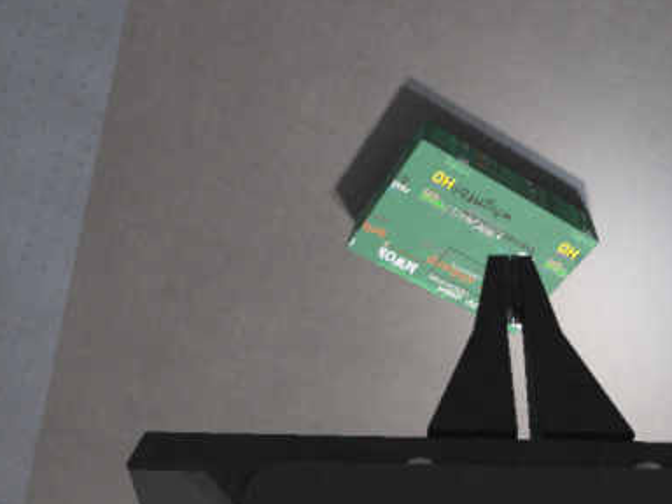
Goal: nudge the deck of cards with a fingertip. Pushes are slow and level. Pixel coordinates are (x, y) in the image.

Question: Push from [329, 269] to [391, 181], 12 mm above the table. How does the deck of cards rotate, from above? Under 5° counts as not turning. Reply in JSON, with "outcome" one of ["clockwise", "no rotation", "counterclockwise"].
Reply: {"outcome": "clockwise"}
